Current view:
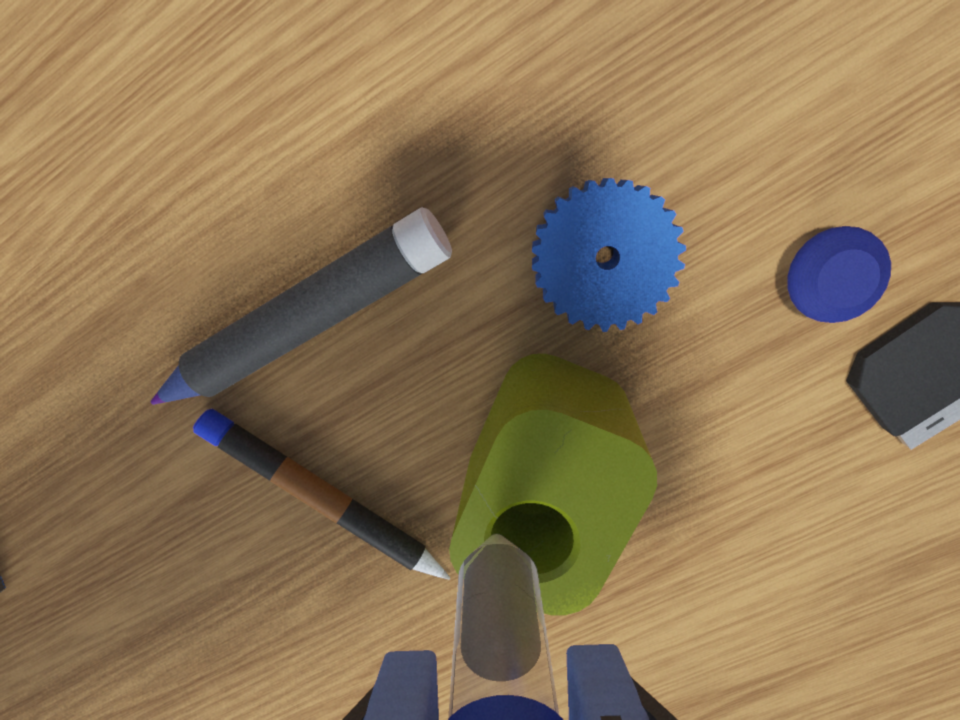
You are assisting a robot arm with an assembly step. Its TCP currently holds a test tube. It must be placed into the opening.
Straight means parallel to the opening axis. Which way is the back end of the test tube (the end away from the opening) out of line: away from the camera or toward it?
Toward it
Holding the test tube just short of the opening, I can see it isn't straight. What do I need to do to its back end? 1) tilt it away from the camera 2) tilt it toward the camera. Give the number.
1
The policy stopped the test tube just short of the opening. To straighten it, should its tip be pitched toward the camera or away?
Its tip should be pitched toward the camera.
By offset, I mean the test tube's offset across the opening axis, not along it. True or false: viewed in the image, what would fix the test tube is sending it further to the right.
True
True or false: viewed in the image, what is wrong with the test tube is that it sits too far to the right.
False
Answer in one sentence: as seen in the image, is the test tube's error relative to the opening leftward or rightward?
Its error is leftward.
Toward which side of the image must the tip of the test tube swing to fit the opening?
Right
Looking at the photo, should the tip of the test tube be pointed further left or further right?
It should be pointed further right.
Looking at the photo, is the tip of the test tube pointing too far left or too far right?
It's pointing too far left.
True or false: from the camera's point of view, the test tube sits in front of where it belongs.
True
